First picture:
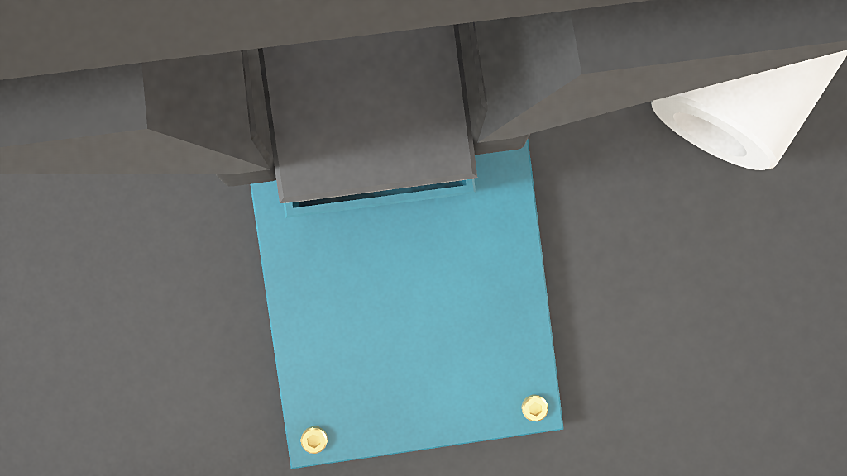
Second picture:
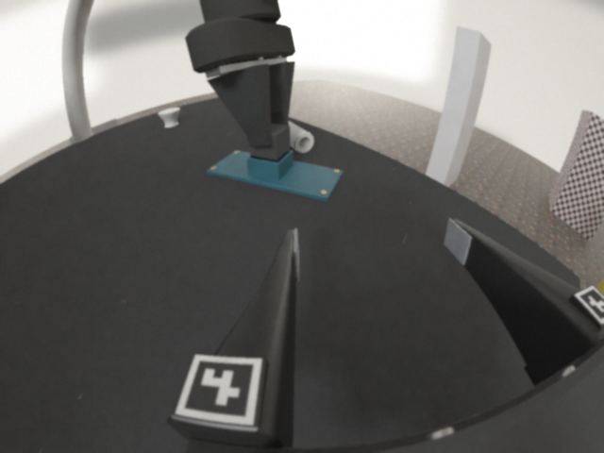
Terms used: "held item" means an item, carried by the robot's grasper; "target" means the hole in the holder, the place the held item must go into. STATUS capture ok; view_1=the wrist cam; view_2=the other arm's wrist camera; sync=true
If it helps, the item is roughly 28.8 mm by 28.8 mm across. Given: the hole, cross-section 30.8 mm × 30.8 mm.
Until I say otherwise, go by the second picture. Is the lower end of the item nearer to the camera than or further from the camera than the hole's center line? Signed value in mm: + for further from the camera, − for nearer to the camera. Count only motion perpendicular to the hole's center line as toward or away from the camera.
0.0
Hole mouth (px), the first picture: (368, 109)
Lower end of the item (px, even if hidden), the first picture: (368, 108)
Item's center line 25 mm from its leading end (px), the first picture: (365, 90)
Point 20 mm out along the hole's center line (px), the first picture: (366, 96)
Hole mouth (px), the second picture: (270, 154)
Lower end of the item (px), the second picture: (270, 152)
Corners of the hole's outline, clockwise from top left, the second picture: (248, 157), (264, 146), (291, 150), (277, 162)
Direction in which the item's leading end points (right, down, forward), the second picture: [-0.02, 0.76, 0.64]
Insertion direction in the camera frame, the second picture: [-0.02, 0.76, 0.64]
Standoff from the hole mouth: 1.7 mm
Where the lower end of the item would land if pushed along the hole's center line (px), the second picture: (270, 154)
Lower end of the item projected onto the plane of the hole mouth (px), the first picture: (368, 109)
